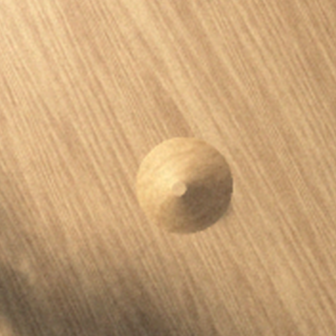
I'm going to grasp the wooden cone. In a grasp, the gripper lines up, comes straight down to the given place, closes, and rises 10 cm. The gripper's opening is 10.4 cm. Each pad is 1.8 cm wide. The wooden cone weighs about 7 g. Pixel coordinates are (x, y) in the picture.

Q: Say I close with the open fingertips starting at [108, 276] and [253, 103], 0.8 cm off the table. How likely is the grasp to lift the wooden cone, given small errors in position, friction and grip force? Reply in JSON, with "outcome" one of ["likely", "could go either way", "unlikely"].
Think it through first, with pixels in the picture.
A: Way in: clear.
The fingers overlap it by 1.0 cm from their tips.
They meet a corner or a slope.
That's too steep for friction to hold.
Answer: {"outcome": "unlikely"}
